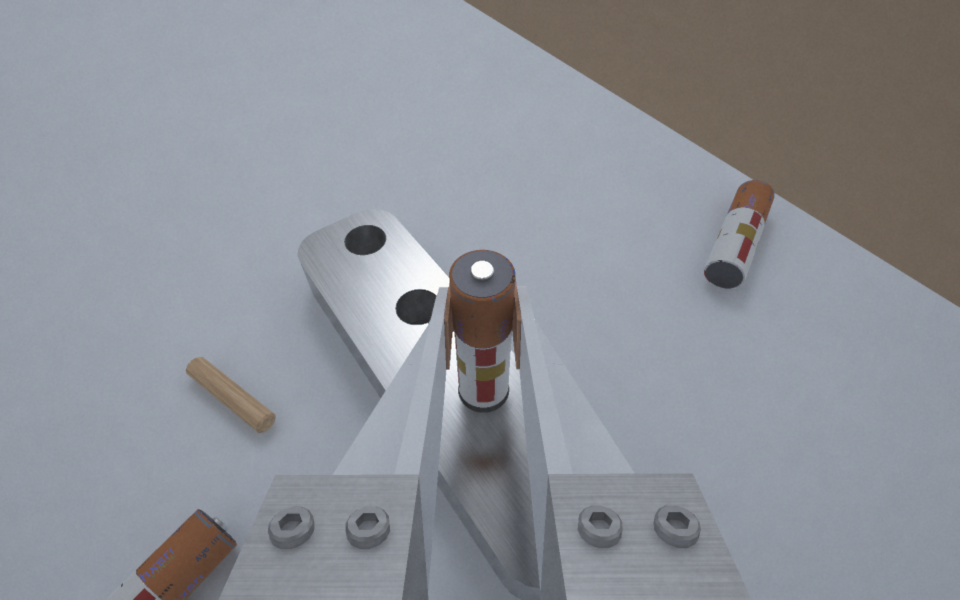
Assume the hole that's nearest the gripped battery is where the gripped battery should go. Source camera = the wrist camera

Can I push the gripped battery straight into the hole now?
Yes. It's lined up and straight, so guide it straight in.
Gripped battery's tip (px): (483, 385)
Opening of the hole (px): (483, 389)
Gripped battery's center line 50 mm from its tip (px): (482, 273)
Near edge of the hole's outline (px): (483, 412)
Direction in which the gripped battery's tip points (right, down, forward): [0.01, 0.60, 0.80]
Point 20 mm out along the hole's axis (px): (483, 352)
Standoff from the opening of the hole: 2 mm
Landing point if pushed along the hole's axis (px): (483, 388)
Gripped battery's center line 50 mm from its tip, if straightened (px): (483, 271)
